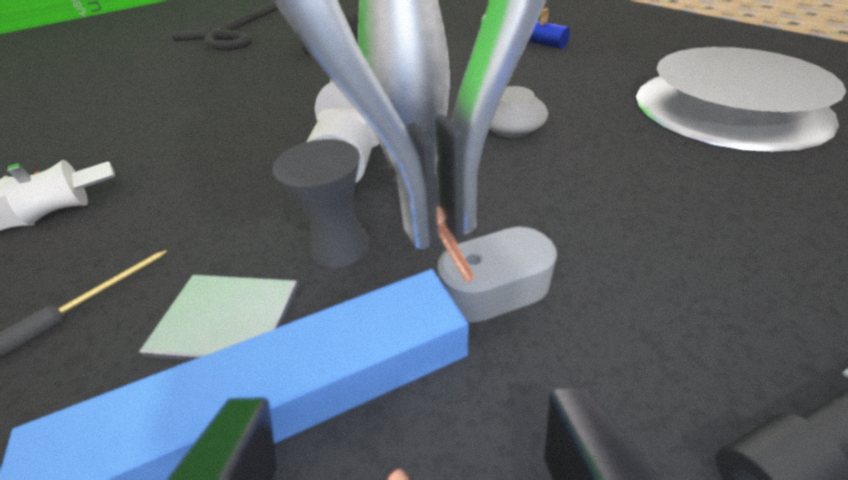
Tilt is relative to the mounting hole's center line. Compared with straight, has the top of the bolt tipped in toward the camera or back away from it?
It has tipped 12 degrees back away from the camera.
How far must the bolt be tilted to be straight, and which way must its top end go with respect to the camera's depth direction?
12 degrees, top end toward the camera
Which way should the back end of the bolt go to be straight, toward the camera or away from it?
Toward the camera, by 12°.
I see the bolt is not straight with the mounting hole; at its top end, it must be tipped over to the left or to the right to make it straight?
It must be tipped to the right.
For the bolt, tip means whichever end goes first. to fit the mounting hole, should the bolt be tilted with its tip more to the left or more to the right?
left
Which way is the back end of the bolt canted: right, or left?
It's canted left.
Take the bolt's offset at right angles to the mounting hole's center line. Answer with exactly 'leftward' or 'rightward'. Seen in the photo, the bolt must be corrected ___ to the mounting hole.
rightward
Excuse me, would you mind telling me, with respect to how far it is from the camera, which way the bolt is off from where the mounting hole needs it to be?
Too near the camera
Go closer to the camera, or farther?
Farther.
